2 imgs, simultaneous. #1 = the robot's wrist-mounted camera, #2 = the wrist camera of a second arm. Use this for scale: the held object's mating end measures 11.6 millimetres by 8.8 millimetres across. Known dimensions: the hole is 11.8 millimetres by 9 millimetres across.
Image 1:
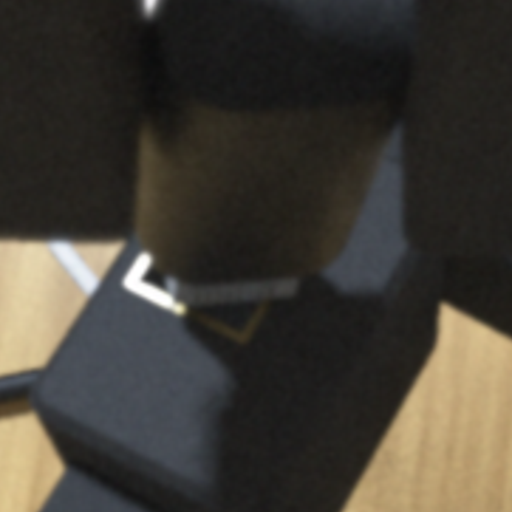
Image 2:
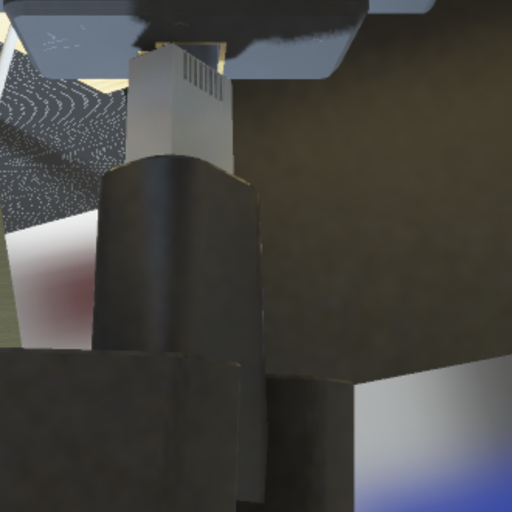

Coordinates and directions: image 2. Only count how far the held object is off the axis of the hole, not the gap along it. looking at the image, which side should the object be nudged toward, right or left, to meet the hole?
right
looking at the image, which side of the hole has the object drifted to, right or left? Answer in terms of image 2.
left
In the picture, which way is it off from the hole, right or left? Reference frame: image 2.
left
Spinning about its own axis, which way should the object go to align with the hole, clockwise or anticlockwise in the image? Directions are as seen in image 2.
It should go clockwise.
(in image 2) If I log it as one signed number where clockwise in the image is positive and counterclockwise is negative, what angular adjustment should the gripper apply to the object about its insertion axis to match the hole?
38°
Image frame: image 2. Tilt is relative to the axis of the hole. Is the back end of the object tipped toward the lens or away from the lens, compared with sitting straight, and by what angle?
Toward the lens, 11°
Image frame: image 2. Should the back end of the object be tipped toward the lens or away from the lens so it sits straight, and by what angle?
Away from the lens, 11°
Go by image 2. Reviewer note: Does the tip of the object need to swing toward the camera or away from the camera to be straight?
The tip needs to swing 11° toward the camera.
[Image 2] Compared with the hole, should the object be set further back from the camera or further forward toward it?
Further back
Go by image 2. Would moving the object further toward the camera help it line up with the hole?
No
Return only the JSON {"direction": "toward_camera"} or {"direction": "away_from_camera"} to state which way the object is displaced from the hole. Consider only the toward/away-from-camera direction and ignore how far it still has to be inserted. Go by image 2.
{"direction": "toward_camera"}
